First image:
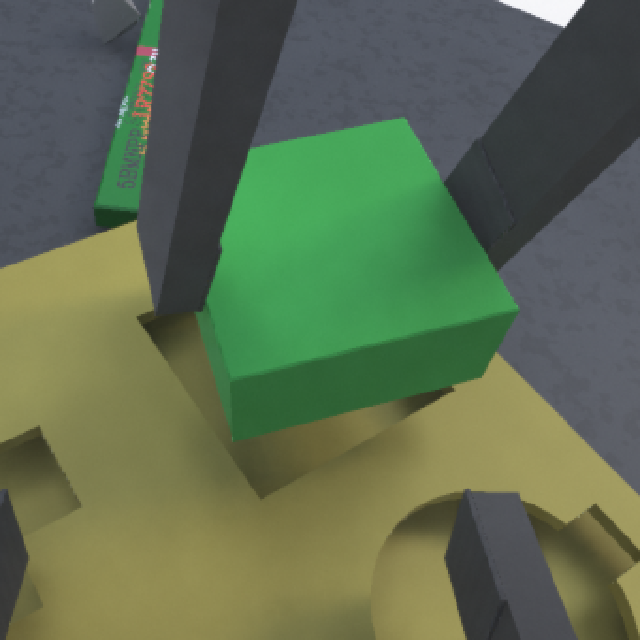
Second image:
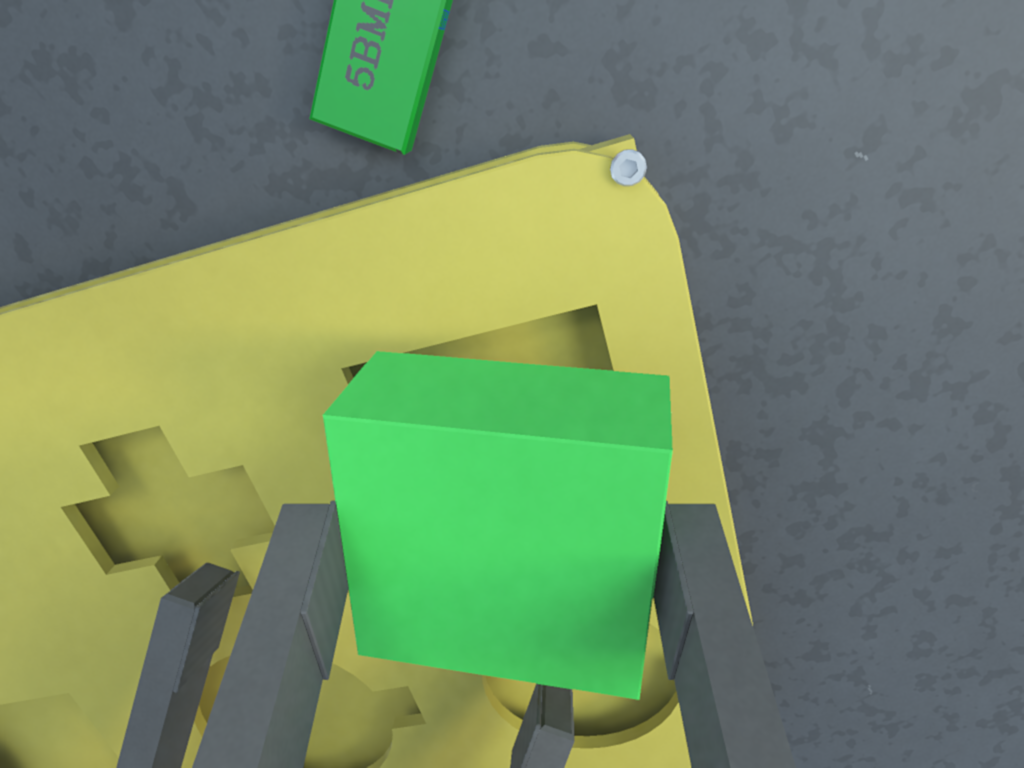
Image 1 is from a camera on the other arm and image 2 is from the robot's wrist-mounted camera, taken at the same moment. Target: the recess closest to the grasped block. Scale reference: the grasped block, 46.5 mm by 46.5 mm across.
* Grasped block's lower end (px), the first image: (318, 307)
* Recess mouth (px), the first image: (293, 353)
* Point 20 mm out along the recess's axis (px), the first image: (309, 288)
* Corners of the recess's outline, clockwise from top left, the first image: (135, 316), (318, 241), (455, 390), (260, 499)
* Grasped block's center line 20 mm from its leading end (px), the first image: (327, 237)
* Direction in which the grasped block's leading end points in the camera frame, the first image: [0.01, 0.51, 0.86]
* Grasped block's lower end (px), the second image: (517, 482)
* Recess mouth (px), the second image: (503, 450)
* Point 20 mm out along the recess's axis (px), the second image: (493, 513)
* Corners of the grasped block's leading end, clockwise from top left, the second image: (377, 350), (669, 374), (641, 600), (398, 567)
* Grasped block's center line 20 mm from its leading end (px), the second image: (493, 562)
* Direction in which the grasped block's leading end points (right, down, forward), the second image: [0.18, -0.46, 0.87]
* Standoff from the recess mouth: 12 mm
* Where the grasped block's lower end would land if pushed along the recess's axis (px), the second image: (521, 446)
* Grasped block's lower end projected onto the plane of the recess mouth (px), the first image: (307, 346)
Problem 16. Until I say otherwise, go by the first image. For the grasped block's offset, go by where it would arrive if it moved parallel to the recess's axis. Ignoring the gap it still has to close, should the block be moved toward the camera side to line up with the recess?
Yes
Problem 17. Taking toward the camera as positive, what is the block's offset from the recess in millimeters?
-3 mm
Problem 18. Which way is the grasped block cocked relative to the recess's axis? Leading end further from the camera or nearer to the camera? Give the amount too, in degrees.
Further, 5°
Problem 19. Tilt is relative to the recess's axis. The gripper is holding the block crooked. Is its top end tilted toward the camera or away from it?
toward
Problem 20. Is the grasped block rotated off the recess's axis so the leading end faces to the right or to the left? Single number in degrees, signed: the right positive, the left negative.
4
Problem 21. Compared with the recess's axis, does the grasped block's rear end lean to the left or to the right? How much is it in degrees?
Left, 4°
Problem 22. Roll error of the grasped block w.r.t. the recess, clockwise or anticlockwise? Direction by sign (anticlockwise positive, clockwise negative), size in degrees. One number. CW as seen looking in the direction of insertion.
-17
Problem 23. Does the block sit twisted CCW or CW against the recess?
It sits twisted 17° CW.
